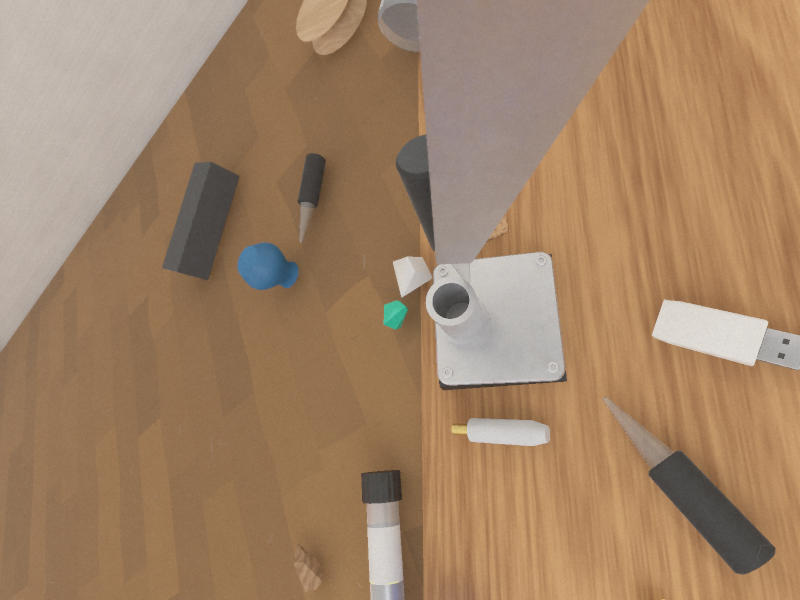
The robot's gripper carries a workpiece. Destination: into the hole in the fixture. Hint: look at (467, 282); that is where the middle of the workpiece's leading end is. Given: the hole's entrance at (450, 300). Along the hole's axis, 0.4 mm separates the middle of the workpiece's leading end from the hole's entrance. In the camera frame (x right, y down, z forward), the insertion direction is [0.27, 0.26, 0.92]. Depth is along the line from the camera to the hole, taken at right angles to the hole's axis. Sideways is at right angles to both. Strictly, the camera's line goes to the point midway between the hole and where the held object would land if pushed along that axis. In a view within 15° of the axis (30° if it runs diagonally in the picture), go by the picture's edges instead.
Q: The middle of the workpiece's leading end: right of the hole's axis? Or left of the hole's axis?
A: right

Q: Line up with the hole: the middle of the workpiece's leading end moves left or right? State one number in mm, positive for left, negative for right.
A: 9.3
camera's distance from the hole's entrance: 17.4 cm

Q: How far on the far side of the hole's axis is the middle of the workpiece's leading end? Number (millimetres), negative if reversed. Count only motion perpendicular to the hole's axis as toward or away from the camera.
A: 3.2

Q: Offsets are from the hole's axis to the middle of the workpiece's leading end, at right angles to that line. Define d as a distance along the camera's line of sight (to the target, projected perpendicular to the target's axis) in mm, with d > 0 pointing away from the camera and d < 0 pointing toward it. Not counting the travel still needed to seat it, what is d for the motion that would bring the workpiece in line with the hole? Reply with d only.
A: -3.2

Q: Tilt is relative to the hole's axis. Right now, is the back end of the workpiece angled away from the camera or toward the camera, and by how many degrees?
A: Away from the camera, 11.6 degrees
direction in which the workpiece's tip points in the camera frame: [0.30, 0.45, 0.84]
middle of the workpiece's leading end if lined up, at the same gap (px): (450, 300)
